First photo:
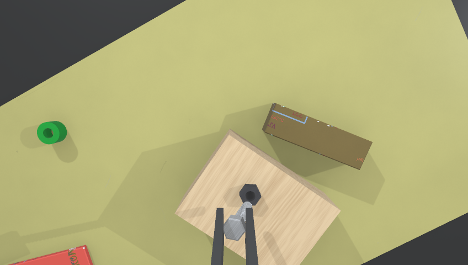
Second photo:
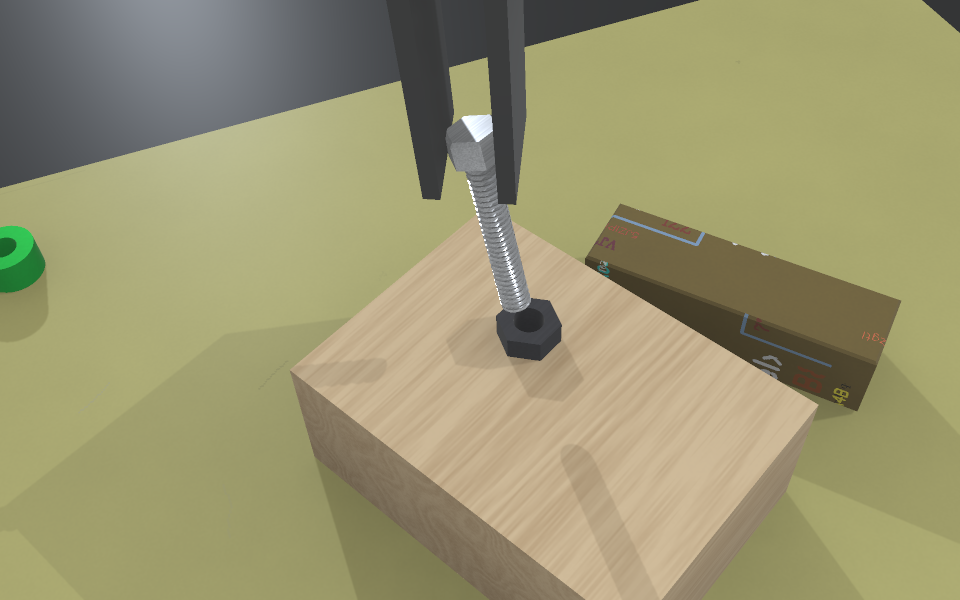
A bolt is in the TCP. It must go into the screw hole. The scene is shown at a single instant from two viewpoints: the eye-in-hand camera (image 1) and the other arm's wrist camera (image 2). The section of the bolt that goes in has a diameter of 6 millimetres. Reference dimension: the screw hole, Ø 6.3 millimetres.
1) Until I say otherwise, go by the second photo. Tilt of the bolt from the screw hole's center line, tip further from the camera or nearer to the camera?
nearer
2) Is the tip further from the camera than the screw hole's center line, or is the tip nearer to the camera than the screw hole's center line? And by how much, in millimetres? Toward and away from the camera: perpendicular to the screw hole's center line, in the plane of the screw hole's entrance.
nearer, 2.7 mm
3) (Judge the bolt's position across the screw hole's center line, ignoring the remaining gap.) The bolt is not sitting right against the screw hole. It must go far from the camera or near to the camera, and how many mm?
Far from the camera, by 2.7 mm.
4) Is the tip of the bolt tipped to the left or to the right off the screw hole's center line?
right
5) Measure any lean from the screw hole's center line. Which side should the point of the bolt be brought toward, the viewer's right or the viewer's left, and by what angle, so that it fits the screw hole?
The viewer's left, 10.6°
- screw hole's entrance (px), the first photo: (250, 196)
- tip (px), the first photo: (247, 206)
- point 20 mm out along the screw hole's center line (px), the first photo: (252, 209)
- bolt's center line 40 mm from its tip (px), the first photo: (233, 229)
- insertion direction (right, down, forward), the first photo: [0.00, -0.12, 0.99]
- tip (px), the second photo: (516, 303)
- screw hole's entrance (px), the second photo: (528, 320)
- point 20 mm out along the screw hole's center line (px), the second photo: (529, 253)
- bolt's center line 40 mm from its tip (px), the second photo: (471, 130)
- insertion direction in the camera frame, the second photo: [0.03, 0.64, 0.77]
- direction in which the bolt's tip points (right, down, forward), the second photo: [0.21, 0.74, 0.64]
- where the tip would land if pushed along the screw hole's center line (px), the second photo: (516, 330)
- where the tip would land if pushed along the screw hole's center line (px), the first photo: (246, 200)
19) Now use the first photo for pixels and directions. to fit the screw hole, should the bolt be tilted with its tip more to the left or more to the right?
left
